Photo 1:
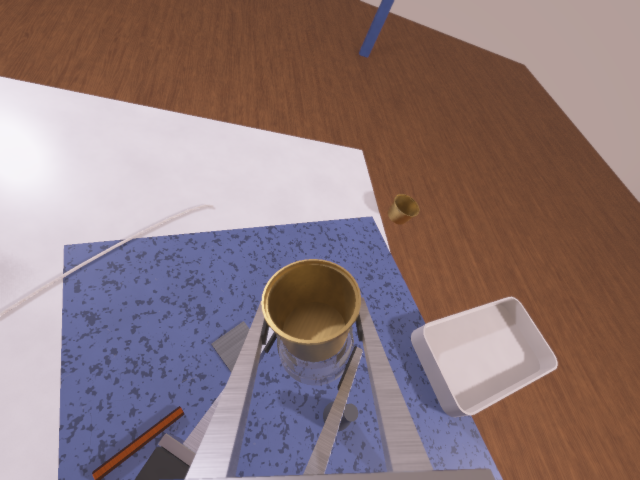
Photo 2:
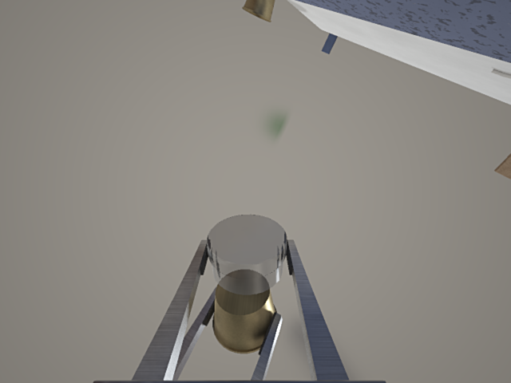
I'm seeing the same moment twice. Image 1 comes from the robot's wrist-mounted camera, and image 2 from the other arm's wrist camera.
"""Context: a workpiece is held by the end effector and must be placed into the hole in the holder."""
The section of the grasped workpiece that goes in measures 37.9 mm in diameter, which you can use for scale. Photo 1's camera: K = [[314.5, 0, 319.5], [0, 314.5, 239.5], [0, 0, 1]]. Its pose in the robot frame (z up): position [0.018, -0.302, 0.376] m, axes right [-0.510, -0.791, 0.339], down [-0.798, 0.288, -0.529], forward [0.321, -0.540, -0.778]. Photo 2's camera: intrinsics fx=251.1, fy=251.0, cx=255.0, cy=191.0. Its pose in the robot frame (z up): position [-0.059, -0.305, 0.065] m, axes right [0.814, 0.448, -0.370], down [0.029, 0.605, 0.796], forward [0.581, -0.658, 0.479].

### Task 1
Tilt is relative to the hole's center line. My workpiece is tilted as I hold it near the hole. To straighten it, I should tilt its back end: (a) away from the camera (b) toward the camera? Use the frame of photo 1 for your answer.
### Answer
b
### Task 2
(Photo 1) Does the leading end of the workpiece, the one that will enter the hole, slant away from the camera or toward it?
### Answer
toward
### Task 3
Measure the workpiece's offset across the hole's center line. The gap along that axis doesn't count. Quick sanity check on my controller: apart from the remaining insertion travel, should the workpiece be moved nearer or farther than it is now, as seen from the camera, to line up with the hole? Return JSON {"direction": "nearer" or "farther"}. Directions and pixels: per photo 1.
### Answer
{"direction": "farther"}
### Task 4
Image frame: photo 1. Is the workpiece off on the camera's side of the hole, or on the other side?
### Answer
the camera's side
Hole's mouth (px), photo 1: (314, 330)
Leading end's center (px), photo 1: (314, 329)
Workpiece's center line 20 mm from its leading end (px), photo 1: (312, 310)
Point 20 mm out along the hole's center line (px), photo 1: (313, 314)
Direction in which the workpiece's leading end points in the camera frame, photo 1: [0.03, 0.70, 0.71]
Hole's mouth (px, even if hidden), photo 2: (247, 265)
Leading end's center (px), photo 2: (242, 290)
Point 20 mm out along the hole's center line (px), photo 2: (248, 286)
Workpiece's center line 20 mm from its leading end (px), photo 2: (244, 308)
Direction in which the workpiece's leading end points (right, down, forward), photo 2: [-0.04, -0.87, -0.50]
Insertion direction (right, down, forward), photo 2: [-0.01, -0.88, -0.47]
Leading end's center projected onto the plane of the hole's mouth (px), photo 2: (241, 272)
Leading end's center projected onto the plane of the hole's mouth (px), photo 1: (315, 341)
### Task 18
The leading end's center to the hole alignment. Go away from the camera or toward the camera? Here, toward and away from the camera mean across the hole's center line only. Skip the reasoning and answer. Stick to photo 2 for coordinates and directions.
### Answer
Away
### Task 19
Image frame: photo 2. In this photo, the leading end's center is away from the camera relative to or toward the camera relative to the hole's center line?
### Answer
Toward
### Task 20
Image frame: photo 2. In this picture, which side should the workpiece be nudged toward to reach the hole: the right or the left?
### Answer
It should be nudged toward the right.
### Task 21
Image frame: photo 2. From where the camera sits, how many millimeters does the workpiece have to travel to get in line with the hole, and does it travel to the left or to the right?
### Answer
4.2 mm, to the right
